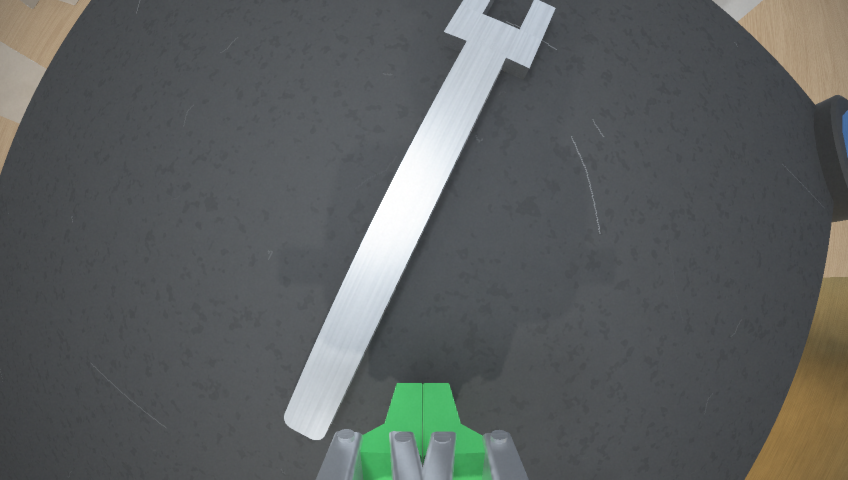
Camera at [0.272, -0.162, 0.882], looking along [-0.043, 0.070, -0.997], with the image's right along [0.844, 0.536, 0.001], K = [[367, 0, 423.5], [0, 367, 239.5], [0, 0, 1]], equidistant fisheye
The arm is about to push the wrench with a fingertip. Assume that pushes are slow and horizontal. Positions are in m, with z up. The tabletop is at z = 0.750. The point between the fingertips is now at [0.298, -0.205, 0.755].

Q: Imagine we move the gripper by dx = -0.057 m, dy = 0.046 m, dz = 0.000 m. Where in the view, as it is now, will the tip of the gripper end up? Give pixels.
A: [357, 215]

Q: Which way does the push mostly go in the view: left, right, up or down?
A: up

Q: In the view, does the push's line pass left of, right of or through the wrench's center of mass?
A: Left of it

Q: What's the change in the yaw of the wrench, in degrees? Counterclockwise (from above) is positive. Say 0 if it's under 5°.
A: -22
